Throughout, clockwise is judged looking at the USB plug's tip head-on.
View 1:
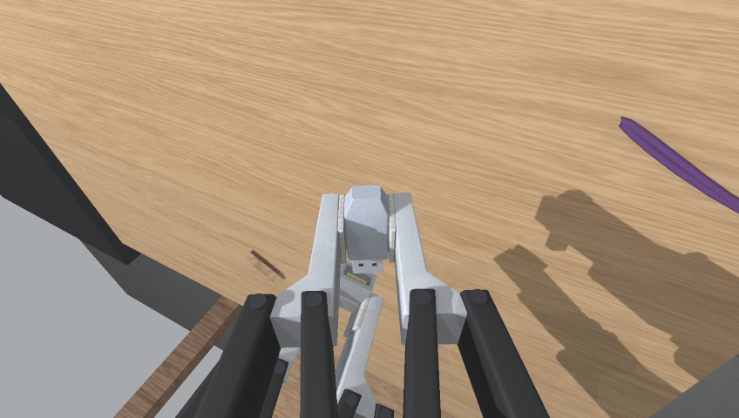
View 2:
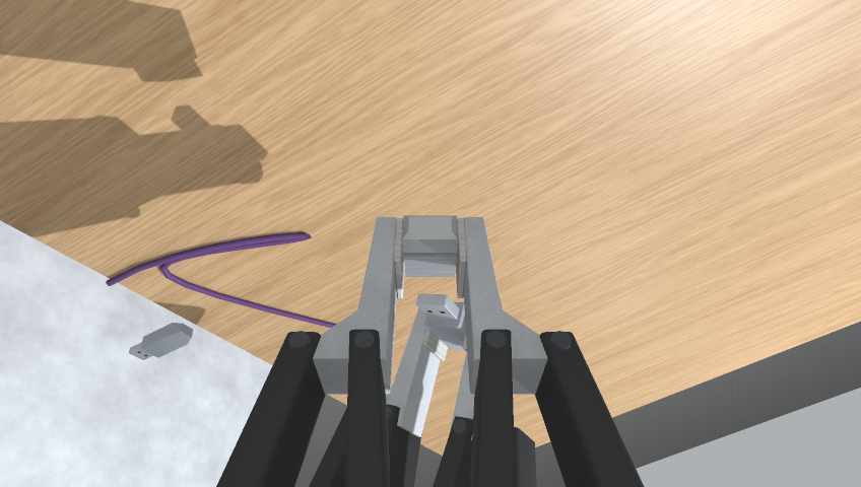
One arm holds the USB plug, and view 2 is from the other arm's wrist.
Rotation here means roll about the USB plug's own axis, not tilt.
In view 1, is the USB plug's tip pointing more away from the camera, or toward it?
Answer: away
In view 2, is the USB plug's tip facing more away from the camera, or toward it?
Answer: toward
